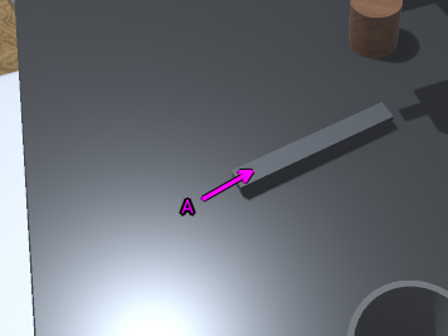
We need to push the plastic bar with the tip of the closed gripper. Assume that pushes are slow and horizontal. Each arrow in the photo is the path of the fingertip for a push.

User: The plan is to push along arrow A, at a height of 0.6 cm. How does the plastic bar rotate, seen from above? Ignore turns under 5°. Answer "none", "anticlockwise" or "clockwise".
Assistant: none
